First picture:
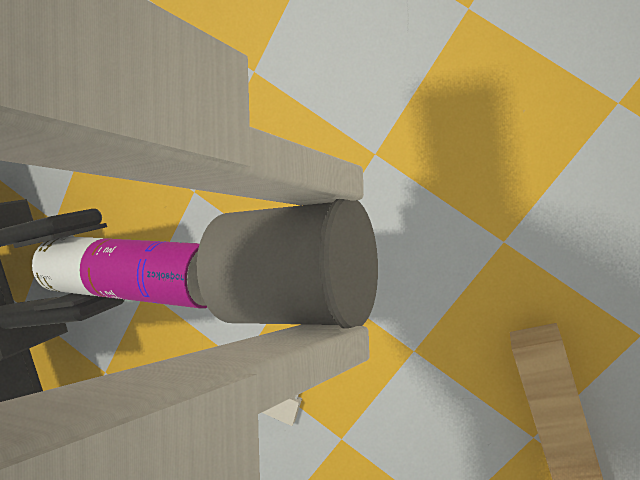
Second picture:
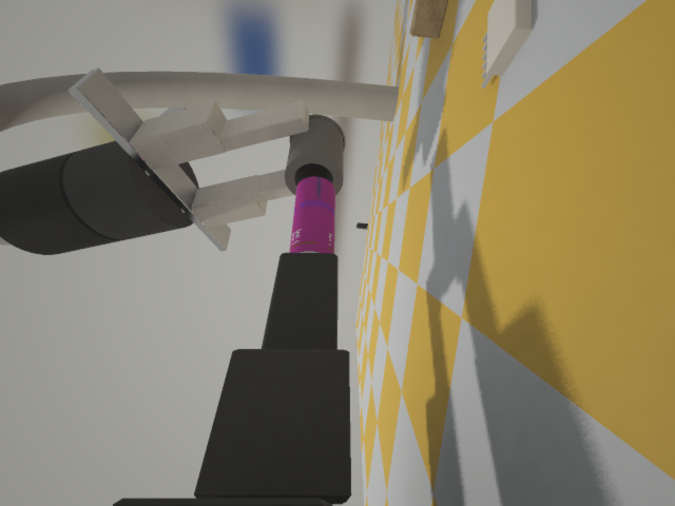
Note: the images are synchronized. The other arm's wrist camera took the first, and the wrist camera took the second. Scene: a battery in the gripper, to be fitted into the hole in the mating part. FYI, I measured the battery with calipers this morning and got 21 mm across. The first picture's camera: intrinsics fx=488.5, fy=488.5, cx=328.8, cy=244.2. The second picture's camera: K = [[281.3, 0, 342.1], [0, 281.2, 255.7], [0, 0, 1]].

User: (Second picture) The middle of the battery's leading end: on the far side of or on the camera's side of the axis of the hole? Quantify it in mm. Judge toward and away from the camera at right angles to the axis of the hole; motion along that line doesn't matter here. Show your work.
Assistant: The second picture: tip at (316, 190), hole at (314, 180)
The first picture: tip at (206, 276), hole at (233, 267)
Let g be the gap along the axis, d the offset away from the second picture's camera, and s the offset to the right in the second picture
s ≈ 1.7 mm
In the second picture it looks 5.3 mm out along the axis: 0.62 g + 0.78 d - 0.01 s = 5.3
In the first picture it looks 2.4 mm across the axis (down is positive): -0.93 d - 0.37 s = 2.4
Solving: g = 12.7 mm, d = -3.3 mm
Answer: 3.3 mm to the camera's side
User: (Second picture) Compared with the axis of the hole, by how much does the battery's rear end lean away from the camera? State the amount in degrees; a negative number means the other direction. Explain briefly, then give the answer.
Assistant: If it were straight, the battery would be seen about 40° from end-on
It's seen about 46° from end-on
Its rear end leans 46 - 40 = 6° away from the camera, so its tip points towards the camera
Answer: 6
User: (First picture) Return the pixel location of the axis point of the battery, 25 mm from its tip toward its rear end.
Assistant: (147, 271)
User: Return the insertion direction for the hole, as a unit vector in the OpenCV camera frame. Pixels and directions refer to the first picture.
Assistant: [0.90, -0.05, -0.42]
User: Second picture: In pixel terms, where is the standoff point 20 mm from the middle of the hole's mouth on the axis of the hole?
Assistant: (311, 204)
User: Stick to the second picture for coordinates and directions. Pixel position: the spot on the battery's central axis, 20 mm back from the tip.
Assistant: (314, 219)
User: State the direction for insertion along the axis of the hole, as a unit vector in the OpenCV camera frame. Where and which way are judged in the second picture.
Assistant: [0.00, -0.80, 0.60]
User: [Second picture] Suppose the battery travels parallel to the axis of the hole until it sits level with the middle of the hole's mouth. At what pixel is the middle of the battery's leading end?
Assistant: (317, 176)
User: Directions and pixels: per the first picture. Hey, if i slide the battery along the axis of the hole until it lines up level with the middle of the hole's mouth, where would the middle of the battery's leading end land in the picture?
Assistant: (239, 275)
